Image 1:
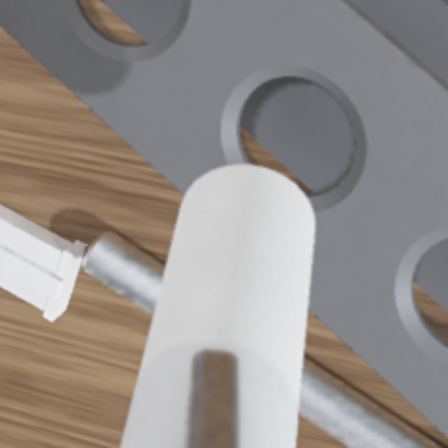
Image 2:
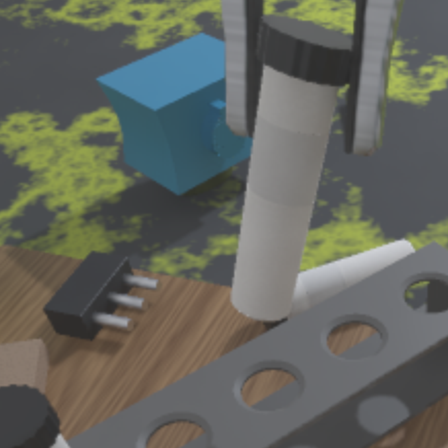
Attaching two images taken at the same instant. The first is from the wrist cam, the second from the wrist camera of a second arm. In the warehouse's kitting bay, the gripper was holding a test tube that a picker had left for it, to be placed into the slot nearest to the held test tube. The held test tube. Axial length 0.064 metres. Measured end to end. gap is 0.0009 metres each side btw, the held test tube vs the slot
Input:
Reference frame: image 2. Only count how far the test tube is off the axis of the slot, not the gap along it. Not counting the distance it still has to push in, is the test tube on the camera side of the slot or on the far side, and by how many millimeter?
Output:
On the far side, 3.5 mm.
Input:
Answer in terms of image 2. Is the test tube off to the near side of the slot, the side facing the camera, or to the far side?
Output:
far
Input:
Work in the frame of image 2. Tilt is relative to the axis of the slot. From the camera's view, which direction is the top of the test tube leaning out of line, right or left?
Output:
Right
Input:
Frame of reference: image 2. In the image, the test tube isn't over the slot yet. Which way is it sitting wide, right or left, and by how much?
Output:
Right, 2.1 mm
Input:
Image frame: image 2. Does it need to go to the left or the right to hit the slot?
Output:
left
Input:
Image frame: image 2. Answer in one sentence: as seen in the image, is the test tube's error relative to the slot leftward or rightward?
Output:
Its error is rightward.
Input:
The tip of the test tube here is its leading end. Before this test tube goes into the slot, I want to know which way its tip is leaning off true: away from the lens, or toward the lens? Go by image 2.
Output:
Toward the lens
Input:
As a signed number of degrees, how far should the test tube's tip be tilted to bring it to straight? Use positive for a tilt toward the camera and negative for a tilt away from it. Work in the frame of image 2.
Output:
-7°
